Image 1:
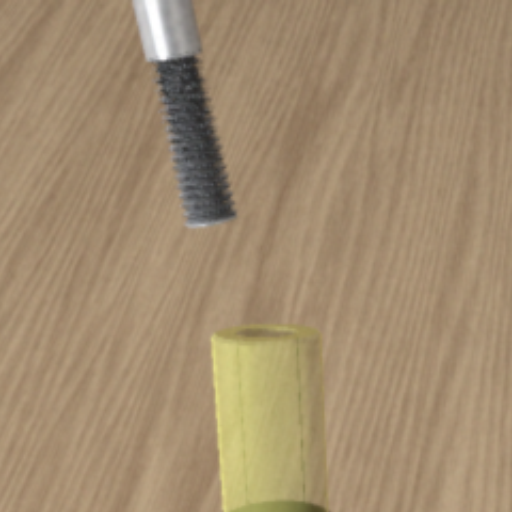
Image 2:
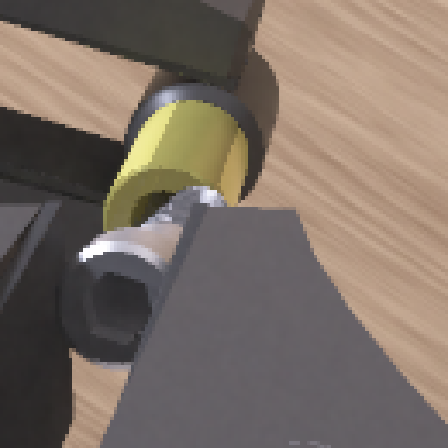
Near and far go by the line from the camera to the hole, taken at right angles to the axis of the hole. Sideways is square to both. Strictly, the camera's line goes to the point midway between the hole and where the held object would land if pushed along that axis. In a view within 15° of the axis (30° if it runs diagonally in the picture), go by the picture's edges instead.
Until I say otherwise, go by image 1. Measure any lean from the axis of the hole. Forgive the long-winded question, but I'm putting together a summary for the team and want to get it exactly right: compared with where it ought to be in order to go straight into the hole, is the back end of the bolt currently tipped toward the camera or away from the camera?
Toward

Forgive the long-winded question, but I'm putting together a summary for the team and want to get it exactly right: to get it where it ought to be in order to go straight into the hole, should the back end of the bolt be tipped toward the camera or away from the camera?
Away

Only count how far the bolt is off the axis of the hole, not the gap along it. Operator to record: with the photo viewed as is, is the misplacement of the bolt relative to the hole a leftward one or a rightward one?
Leftward

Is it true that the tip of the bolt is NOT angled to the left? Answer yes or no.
yes

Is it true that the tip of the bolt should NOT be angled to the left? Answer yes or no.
no

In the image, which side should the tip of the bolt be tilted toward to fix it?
Left

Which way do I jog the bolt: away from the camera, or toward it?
toward

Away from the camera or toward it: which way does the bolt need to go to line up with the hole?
toward

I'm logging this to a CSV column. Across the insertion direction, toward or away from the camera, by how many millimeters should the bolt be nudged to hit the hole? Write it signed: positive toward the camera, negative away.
4.2
